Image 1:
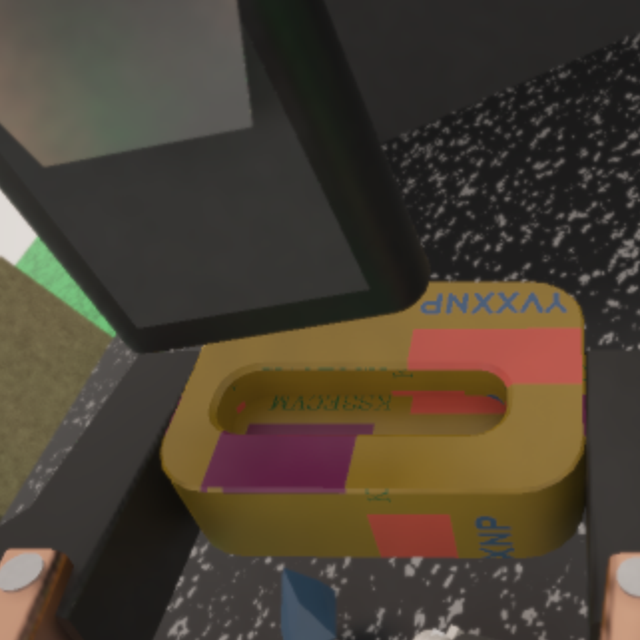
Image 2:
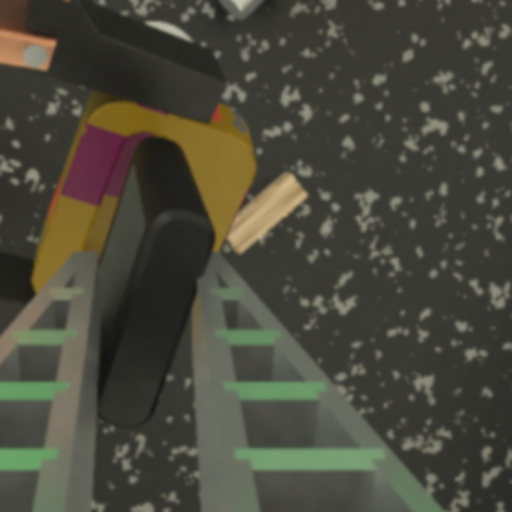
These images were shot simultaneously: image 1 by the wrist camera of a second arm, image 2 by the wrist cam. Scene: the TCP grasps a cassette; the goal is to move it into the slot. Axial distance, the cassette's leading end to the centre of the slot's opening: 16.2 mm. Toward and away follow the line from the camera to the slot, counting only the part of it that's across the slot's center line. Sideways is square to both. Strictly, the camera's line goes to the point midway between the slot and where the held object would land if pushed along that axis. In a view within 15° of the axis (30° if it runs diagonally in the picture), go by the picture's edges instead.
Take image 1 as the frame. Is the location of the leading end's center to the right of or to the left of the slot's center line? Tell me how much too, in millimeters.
6.1 mm left
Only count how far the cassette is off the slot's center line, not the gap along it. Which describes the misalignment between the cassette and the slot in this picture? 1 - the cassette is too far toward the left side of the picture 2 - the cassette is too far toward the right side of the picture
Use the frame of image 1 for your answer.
1
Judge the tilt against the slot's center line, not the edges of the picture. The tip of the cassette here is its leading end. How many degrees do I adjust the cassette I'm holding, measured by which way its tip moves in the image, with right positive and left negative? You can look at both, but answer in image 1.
-9°
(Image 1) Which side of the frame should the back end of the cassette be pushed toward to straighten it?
Right
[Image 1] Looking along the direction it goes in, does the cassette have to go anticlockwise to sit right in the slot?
No
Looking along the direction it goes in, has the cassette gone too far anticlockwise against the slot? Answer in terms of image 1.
Yes
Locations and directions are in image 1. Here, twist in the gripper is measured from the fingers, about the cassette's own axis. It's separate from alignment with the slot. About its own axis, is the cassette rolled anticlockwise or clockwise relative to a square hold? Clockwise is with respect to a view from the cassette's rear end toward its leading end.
clockwise
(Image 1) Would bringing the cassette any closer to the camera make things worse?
No
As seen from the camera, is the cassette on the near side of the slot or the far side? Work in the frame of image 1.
far
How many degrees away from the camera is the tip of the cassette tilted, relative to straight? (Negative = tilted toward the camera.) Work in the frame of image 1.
-5°
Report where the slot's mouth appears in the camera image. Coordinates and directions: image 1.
x=361, y=397
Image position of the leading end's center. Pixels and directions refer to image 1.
x=280, y=309
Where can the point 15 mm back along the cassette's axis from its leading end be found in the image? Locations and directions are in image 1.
x=221, y=210
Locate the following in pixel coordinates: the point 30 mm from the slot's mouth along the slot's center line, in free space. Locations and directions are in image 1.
x=309, y=219
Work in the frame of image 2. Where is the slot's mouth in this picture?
x=125, y=212
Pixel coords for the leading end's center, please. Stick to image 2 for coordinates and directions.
x=136, y=225
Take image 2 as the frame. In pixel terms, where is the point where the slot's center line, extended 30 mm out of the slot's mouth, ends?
x=122, y=292
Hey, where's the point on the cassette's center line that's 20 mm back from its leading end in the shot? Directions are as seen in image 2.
x=142, y=266
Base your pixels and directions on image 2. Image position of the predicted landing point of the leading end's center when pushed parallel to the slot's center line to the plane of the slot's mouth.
x=136, y=187
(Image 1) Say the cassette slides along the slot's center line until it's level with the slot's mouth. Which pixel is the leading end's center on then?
x=311, y=396
